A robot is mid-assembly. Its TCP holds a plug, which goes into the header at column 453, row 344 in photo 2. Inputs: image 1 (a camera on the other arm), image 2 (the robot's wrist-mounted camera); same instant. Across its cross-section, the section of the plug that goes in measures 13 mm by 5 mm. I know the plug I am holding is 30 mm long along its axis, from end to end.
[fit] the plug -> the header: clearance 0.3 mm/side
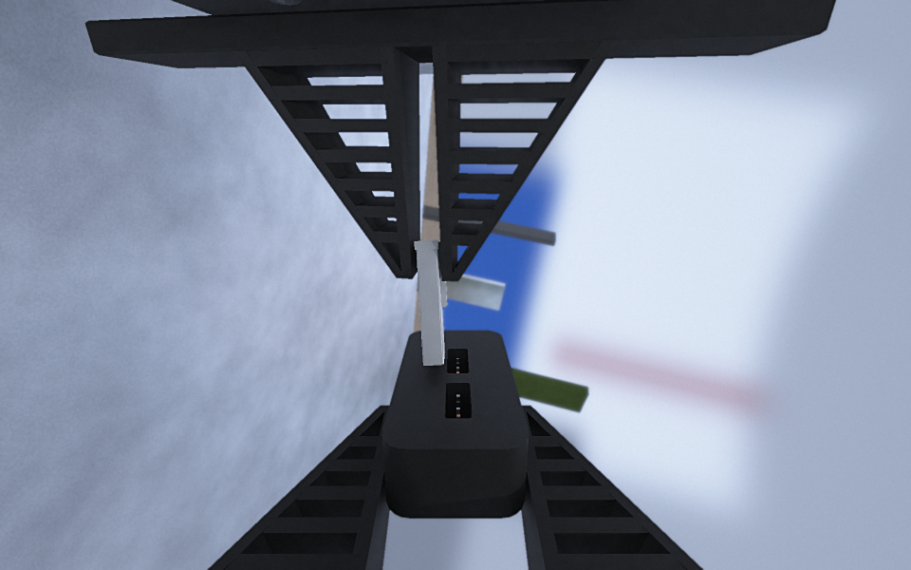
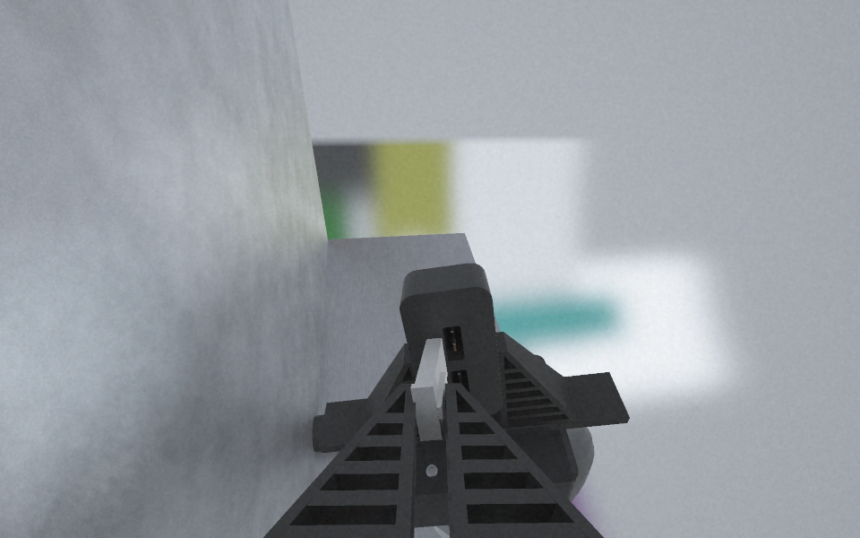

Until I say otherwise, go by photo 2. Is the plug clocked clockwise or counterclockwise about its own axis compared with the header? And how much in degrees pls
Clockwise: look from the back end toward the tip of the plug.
1 degree counterclockwise

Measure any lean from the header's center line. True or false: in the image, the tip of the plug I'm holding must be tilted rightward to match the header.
False

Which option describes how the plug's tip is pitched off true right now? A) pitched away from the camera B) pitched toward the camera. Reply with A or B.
A

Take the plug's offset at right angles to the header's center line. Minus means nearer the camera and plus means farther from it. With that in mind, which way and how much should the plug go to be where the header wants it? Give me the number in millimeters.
-3 mm

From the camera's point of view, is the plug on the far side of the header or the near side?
The far side

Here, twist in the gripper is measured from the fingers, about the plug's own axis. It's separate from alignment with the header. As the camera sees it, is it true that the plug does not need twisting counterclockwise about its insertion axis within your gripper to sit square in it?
Yes

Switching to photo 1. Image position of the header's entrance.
x=457, y=360

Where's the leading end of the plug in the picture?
x=434, y=359

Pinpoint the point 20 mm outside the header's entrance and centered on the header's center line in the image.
x=457, y=287

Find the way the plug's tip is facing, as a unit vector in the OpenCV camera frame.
[0.06, 1.00, 0.05]

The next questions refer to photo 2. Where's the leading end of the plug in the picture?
x=437, y=356

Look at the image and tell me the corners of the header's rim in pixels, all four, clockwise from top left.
x=442, y=327, x=460, y=325, x=465, y=359, x=448, y=361

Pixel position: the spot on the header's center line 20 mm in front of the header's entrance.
x=457, y=391

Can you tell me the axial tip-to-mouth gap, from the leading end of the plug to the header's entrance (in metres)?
0.002

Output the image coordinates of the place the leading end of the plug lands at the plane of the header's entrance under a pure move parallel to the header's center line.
x=437, y=353

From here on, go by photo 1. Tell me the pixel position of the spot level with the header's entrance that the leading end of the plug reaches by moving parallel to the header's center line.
x=434, y=365

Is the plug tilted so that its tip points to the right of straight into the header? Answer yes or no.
yes

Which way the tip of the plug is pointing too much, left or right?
It points too much to the right.
